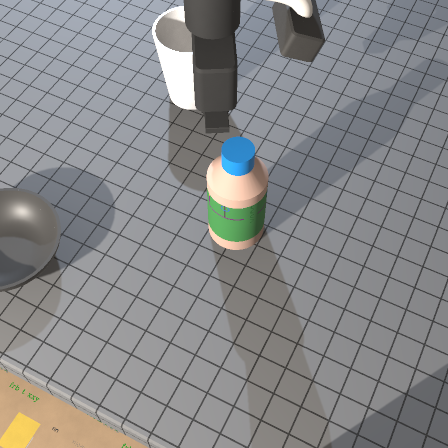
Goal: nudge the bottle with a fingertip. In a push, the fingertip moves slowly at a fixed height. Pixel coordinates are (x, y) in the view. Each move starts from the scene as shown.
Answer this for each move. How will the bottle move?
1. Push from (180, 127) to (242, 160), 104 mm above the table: It starts to tip over.
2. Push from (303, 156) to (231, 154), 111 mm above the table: It starts to tip over.
